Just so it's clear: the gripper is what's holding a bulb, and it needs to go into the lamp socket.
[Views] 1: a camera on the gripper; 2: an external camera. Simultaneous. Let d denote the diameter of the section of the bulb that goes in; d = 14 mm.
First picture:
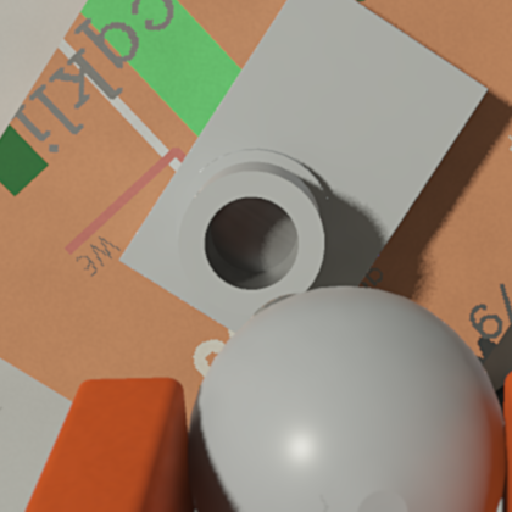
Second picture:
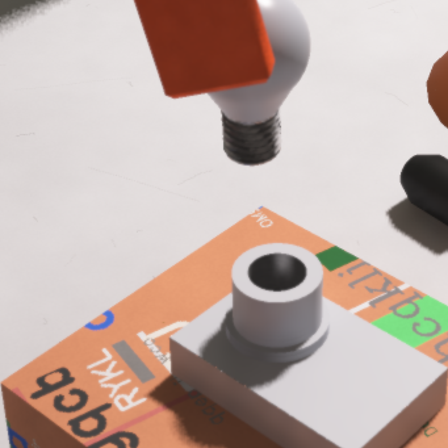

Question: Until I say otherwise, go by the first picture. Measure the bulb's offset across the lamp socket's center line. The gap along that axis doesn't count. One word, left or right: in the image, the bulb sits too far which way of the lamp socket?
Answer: right
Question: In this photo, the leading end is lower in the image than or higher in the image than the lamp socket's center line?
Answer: Lower
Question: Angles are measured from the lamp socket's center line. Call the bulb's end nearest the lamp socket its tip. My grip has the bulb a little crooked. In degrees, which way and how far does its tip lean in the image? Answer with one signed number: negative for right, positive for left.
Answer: 8°
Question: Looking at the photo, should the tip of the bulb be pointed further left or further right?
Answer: It should be pointed further right.
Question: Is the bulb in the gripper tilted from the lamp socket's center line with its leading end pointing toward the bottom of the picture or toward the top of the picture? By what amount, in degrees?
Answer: 0°
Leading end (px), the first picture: x=296, y=347
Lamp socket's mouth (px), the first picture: x=251, y=243
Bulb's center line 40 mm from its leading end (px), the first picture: x=368, y=488
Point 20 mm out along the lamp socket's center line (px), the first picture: x=246, y=269
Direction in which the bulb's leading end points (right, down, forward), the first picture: [-0.18, -0.08, 0.98]
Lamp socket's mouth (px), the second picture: x=277, y=271
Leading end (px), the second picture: x=252, y=147
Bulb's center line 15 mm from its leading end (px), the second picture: x=250, y=99
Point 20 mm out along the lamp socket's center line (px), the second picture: x=276, y=209
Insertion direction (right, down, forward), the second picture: [-0.01, 0.86, 0.51]
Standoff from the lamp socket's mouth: 43 mm
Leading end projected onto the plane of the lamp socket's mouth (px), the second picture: x=255, y=287
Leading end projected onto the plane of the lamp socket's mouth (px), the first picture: x=294, y=271
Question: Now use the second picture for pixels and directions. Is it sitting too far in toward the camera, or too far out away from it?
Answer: Too far in toward the camera
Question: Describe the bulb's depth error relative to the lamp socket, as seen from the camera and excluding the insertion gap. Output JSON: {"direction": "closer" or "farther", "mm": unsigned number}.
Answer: {"direction": "closer", "mm": 6}
